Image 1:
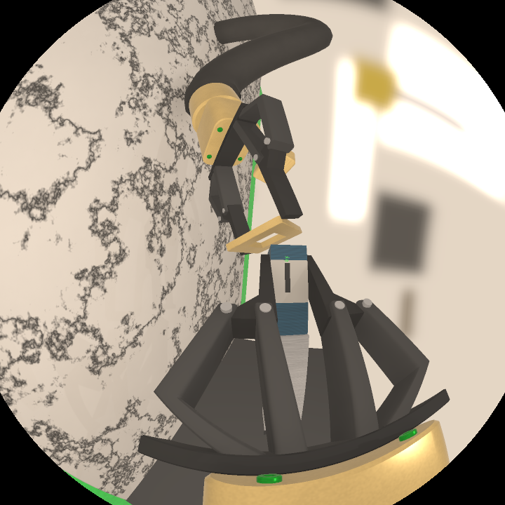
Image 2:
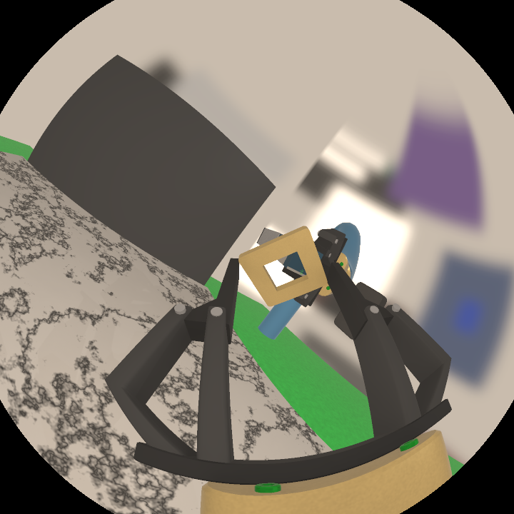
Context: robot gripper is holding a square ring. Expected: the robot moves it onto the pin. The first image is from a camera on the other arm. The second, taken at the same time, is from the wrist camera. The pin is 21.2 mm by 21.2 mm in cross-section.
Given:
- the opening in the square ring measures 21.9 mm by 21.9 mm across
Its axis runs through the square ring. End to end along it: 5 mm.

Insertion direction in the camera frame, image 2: [-0.16, -0.22, 0.96]
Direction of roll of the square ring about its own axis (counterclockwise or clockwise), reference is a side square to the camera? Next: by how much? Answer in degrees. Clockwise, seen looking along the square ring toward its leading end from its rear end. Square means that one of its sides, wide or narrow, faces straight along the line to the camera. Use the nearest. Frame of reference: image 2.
Counterclockwise, 10.6 degrees
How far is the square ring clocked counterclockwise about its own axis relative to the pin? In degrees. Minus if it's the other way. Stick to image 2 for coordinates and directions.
-33.9
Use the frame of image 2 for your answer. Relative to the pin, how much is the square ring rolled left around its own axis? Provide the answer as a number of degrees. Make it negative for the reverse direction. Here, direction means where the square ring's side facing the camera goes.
-33.9
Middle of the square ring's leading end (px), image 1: [267, 241]
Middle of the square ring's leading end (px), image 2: [285, 268]
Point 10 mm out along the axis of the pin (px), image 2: [311, 264]
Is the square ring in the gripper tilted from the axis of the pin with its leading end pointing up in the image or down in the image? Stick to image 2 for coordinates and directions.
Up
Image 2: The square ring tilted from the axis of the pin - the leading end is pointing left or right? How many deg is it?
Right, 8.8 degrees
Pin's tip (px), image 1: [285, 249]
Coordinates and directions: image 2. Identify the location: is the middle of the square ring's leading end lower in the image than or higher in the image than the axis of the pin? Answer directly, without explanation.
Lower
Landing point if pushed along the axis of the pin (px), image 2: [280, 264]
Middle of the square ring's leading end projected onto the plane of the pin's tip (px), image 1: [267, 255]
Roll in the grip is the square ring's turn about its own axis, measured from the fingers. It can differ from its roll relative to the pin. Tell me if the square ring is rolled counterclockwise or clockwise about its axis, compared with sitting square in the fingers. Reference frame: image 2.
Counterclockwise
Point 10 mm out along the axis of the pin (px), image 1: [285, 234]
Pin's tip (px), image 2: [305, 261]
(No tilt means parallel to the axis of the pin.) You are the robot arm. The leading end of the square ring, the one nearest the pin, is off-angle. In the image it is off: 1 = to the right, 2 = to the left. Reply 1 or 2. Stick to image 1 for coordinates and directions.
1
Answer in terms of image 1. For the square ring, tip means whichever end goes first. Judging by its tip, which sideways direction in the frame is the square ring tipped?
Right
